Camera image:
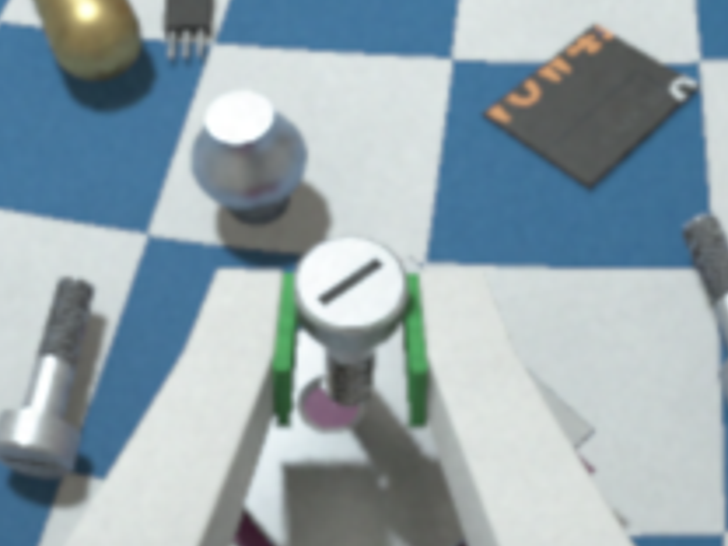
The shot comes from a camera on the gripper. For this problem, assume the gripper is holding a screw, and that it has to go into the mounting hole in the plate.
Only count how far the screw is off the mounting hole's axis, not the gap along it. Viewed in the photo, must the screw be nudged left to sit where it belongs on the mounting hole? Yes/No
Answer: Yes
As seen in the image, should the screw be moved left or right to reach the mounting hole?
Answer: Left
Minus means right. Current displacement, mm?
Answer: -2.9 mm
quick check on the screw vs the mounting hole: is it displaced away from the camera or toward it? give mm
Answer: away from the camera, 2.4 mm
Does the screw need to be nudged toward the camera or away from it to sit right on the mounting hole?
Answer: Toward it
